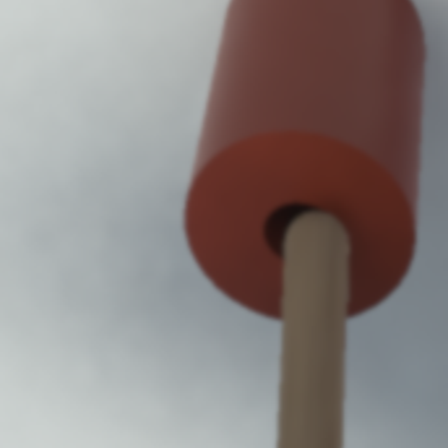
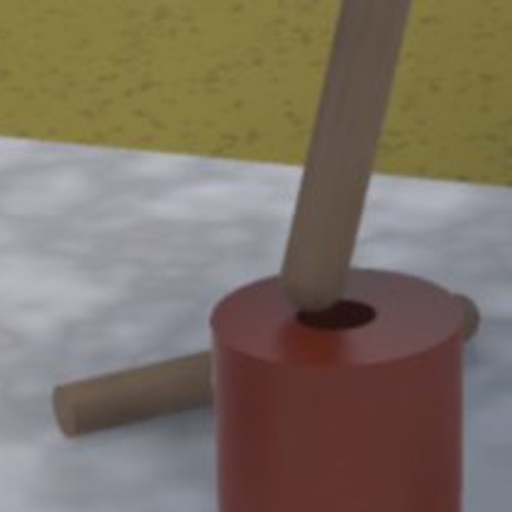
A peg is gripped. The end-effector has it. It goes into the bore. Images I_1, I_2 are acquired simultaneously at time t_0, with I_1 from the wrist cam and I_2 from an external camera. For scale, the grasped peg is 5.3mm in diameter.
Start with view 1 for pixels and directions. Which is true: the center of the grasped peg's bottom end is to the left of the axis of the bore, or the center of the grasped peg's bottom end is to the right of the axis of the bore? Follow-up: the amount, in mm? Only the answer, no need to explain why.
1 mm right
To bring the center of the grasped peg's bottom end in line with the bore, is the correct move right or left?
Left
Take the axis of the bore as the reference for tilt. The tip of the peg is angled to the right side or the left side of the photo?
It is angled to the left side.
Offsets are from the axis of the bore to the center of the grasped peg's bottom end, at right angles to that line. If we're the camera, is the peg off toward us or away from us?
toward us
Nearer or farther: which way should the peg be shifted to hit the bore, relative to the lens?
Farther
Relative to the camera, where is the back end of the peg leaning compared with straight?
Away from the camera
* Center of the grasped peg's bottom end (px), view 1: [318, 219]
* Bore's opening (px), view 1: [300, 234]
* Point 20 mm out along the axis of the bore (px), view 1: [279, 394]
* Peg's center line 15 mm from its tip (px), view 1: [312, 372]
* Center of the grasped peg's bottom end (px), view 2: [305, 309]
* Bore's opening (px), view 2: [336, 314]
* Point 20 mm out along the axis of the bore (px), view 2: [331, 71]
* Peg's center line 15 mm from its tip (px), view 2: [348, 125]
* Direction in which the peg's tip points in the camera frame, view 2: [-0.20, 0.92, 0.34]
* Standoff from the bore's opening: 0 mm
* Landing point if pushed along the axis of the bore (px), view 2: [305, 313]
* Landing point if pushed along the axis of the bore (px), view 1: [318, 216]
